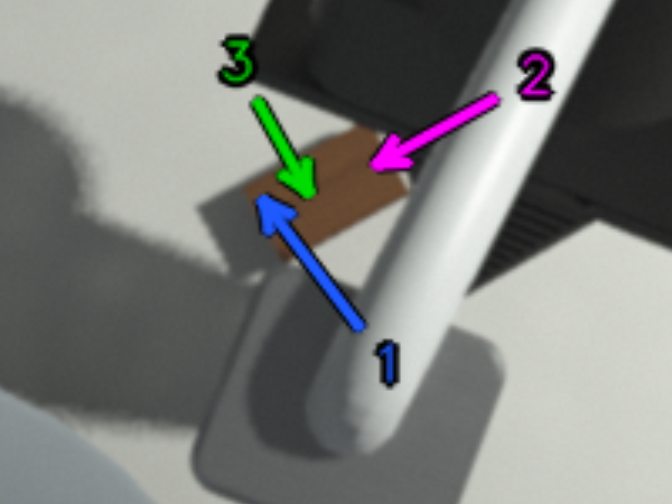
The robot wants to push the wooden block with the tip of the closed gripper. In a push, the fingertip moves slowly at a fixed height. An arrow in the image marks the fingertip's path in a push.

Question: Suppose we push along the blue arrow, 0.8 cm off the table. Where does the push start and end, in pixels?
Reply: From (358, 326) to (263, 201)

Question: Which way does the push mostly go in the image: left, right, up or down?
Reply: up

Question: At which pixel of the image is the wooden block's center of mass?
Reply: (326, 192)

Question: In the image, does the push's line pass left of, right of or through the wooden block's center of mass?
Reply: Left of it

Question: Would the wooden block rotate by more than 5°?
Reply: Yes.
